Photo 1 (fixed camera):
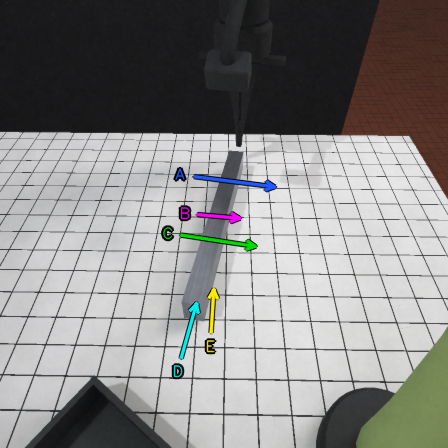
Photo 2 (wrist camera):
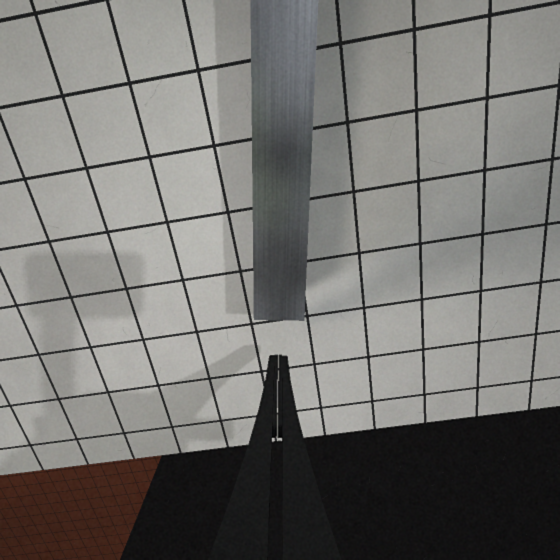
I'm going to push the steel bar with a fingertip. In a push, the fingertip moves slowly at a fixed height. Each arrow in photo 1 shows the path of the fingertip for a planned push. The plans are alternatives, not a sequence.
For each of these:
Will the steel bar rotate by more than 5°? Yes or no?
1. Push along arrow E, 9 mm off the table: No
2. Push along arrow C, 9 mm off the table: Yes
